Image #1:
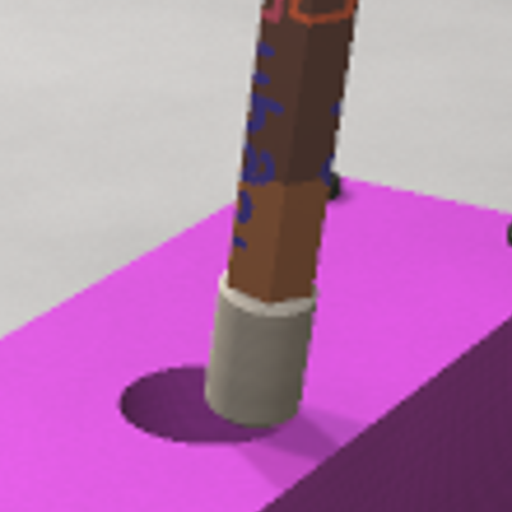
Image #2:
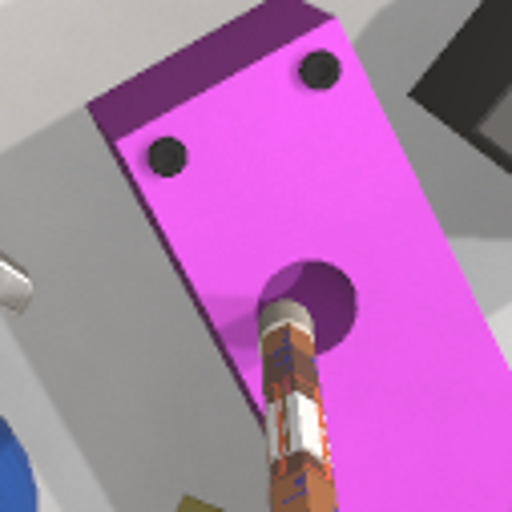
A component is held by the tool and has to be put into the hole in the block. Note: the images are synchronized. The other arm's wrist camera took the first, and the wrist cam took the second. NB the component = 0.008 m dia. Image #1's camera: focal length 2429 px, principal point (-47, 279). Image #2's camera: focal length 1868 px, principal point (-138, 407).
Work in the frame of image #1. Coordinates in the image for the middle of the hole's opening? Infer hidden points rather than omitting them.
(209, 403)

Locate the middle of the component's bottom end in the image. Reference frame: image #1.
(251, 406)

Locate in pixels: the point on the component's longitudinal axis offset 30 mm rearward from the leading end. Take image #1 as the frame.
(296, 94)

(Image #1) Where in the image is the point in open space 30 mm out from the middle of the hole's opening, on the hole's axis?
(212, 65)

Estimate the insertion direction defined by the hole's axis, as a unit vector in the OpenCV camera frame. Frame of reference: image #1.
[0.03, 0.92, 0.39]

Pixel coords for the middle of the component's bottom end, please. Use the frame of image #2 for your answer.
(284, 324)

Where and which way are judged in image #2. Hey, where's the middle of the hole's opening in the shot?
(307, 309)

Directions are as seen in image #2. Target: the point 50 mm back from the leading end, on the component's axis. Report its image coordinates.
(295, 433)

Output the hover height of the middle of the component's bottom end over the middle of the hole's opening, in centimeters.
0.08 cm

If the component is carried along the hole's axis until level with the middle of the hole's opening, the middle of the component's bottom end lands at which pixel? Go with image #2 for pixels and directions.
(283, 323)

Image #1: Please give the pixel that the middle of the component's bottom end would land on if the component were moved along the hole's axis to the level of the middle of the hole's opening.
(251, 414)

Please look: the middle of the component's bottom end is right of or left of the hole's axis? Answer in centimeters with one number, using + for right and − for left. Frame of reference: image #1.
0.35

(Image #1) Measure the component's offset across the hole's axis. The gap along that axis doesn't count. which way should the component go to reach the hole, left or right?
left

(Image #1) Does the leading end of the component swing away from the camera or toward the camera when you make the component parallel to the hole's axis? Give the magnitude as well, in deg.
toward, 10°

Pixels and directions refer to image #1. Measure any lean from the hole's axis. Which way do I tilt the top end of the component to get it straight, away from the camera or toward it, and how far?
Away from the camera, 10 degrees

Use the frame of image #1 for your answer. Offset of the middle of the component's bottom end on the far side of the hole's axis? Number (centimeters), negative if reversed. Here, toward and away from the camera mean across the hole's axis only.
-0.20

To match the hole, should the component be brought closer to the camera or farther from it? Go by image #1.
Farther
